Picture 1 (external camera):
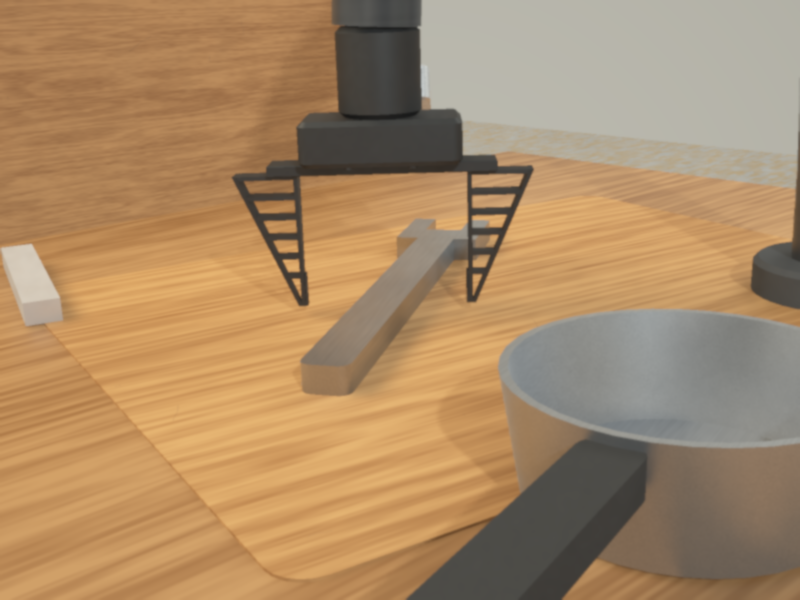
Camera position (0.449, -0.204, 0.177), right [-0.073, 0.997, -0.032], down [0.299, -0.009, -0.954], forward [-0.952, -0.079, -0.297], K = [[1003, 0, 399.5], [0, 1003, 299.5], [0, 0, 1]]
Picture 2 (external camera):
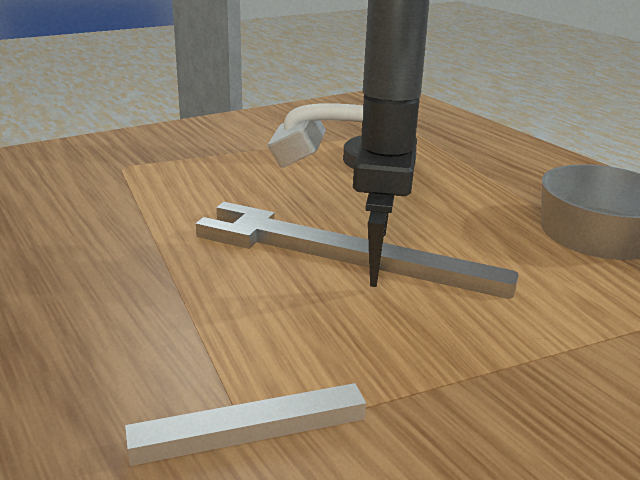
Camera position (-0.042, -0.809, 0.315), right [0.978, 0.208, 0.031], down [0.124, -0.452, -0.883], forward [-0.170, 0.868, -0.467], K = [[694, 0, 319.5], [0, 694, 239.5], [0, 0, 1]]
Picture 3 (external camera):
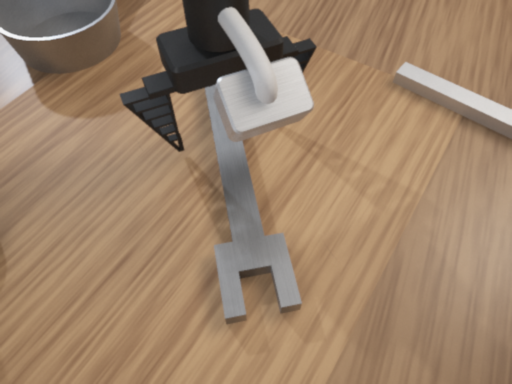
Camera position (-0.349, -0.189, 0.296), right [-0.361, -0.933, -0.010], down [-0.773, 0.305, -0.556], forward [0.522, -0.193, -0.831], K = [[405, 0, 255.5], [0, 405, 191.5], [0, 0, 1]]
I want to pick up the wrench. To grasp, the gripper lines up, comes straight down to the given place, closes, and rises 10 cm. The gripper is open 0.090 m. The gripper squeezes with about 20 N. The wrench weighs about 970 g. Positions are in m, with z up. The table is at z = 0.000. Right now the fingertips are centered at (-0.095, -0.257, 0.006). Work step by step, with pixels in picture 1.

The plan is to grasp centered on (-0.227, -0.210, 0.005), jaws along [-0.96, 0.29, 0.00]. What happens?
Open fingertips: (450, 262) and (488, 230)
Their height above the table: 0.005 m
Way in: a finger hits the wrench at (444, 249).
Answer: A finger hits the wrench on the way in.
